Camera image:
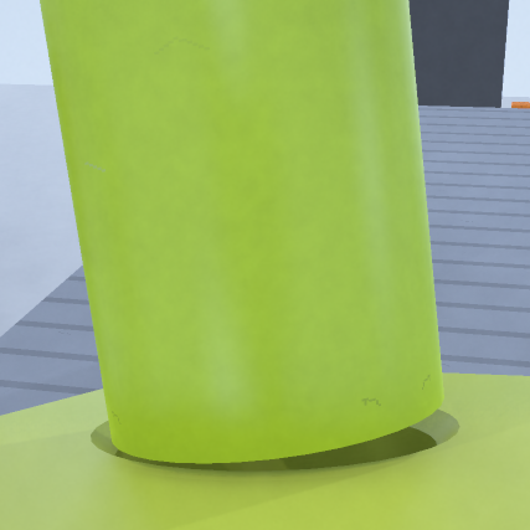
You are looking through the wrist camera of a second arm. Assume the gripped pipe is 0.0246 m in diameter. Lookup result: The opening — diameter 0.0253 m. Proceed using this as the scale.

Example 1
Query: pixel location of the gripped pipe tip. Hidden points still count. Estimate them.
[278, 409]
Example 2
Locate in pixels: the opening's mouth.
[277, 423]
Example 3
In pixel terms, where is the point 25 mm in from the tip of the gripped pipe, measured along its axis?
[234, 61]
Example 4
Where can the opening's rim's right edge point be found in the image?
[434, 419]
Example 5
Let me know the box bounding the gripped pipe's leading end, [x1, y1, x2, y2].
[112, 372, 443, 463]
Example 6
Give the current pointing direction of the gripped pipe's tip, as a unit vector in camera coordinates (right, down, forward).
[0.11, 0.98, 0.18]
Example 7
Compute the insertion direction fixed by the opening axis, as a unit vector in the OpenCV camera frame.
[0.02, 0.99, 0.13]
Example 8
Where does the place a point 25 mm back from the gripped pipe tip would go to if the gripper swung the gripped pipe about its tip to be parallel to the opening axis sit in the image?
[270, 63]
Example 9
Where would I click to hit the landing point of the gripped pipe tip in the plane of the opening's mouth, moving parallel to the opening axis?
[279, 434]
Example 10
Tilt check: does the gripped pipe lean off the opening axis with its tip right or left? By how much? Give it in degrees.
right, 6°
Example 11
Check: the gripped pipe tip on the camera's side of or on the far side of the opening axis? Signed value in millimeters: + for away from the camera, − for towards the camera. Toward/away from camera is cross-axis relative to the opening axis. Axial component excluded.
-4
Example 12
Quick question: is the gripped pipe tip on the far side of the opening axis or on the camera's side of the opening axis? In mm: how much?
camera's side, 4 mm
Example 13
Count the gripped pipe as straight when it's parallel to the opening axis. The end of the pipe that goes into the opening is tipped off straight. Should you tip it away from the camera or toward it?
toward
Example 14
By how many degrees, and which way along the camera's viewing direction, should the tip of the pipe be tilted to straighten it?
3° toward the camera
